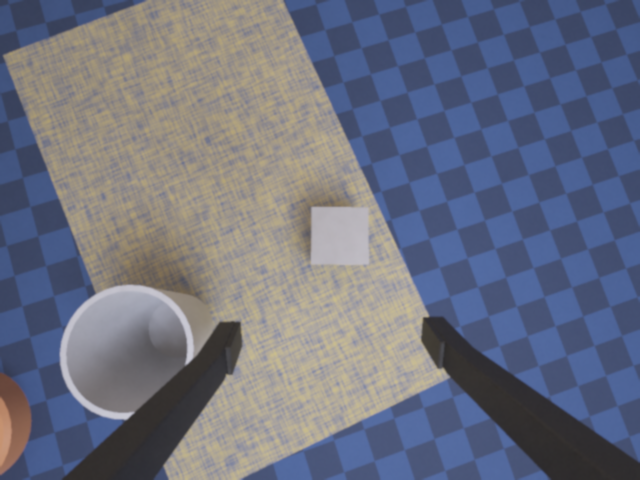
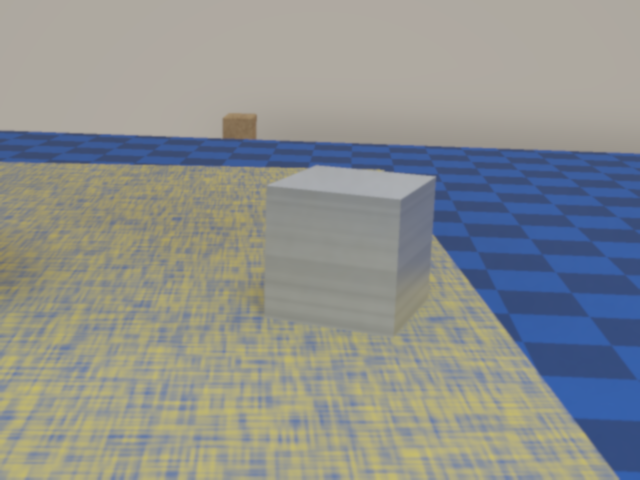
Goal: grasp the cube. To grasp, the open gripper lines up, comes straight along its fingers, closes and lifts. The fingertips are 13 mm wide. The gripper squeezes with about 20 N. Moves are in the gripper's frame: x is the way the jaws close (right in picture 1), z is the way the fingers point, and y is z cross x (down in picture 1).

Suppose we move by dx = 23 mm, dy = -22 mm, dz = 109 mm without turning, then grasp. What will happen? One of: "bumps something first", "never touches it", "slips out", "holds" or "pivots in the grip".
holds
